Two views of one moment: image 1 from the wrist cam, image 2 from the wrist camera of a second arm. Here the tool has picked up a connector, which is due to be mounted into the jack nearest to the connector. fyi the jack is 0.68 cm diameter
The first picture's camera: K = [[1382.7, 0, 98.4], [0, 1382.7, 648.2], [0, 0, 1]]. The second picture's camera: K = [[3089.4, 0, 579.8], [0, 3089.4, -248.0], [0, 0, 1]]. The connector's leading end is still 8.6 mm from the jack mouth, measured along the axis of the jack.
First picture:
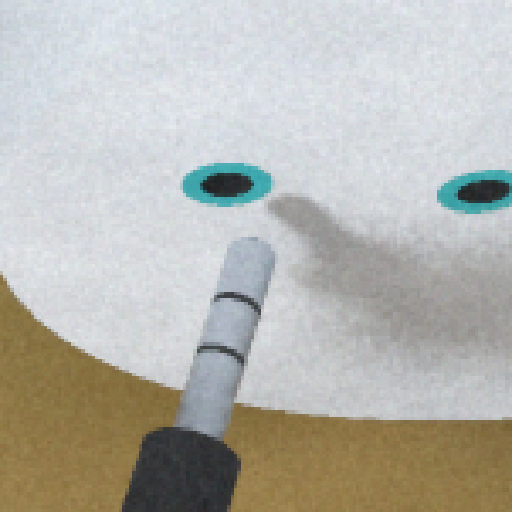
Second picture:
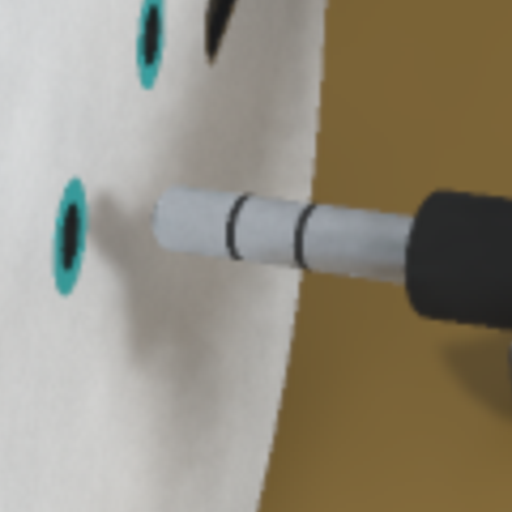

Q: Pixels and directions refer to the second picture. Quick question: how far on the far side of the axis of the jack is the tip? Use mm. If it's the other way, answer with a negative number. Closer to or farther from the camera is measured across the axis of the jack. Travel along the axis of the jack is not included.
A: 2
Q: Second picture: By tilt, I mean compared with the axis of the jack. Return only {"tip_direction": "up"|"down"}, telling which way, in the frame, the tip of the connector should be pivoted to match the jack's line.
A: {"tip_direction": "down"}
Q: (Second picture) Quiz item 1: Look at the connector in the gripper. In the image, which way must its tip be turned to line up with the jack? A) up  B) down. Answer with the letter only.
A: B
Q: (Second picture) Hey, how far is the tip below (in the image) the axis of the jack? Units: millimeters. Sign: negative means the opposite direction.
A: -3
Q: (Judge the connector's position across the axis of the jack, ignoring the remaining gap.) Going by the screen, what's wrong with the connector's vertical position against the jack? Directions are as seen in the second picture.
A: It's high
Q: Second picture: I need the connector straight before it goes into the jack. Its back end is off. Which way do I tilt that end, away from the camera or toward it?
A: Away from the camera.
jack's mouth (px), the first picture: (227, 184)
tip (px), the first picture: (254, 247)
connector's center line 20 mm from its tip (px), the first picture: (213, 383)
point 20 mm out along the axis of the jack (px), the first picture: (226, 334)
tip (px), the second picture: (164, 216)
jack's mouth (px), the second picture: (70, 236)
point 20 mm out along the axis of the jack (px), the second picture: (270, 251)
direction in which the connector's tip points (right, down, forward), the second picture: [-0.91, -0.05, 0.42]
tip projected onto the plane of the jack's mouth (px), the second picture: (78, 210)
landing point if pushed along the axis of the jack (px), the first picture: (254, 183)
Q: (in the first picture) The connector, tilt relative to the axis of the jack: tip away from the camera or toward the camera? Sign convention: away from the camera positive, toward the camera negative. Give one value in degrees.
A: 11.4
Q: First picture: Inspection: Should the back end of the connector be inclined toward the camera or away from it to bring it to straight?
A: The back end should be inclined 11.4° away from the camera.
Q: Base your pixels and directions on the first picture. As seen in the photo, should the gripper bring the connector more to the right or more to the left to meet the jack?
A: It should bring it more to the left.
